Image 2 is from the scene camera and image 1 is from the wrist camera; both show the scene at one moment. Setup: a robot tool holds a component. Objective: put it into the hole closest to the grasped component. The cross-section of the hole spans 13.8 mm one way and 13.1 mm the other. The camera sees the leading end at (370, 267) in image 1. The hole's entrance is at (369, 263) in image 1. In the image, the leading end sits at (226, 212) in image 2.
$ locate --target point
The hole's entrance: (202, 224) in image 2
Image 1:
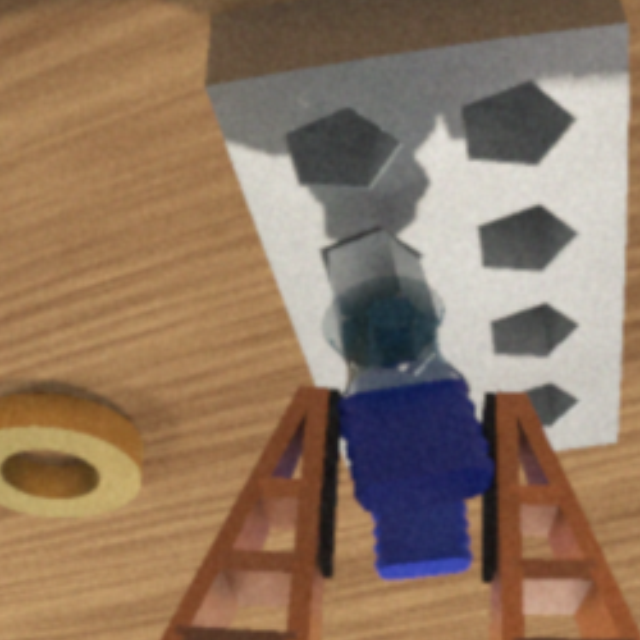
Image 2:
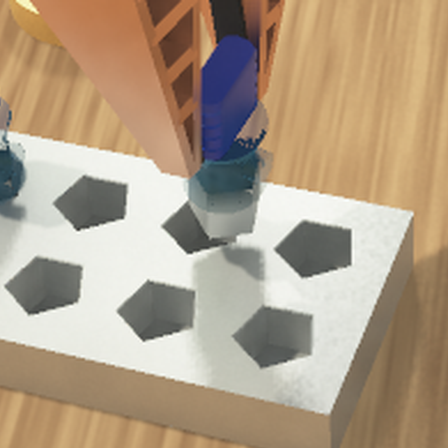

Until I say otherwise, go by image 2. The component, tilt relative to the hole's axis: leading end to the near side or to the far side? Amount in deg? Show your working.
Leading end at (226, 212)
30 mm back along its center line: (222, 95)
If it were straight, that would be at (209, 71)
The difference has a component of 22.5 px to the near side
At about 4.22 px/mm, that's 22.5 / 4.22 = 5.3 mm
Its rear end leans asin(5.3 / 30) = 10° that way, so its leading end points to the far side
Answer: 10° to the far side
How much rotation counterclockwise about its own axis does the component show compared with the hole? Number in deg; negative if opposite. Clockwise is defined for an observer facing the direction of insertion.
-8
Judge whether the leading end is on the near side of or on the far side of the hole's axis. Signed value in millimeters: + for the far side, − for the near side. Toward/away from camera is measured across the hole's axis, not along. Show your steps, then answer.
Image 2: leading end at (226, 212), hole at (202, 224)
Image 1: leading end at (370, 267), hole at (369, 263)
Let g be the gap along the axis, d the offset away from image 2's camera, and s the offset to the right in image 2
s ≈ 4.4 mm
In image 2 it looks 1.5 mm out along the axis: 0.72 g + 0.69 d - 0.01 s = 1.5
In image 1 it looks 0.0 mm across the axis (right is positive): -0.84 d - 0.55 s = 0.0
Solving: g = 4.9 mm, d = -2.9 mm
Answer: -2.9
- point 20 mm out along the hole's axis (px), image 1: (378, 388)
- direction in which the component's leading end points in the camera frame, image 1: [-0.18, -0.73, 0.66]
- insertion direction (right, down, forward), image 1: [-0.06, -0.83, 0.56]
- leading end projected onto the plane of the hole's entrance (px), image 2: (229, 233)
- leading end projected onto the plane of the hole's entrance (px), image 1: (368, 237)
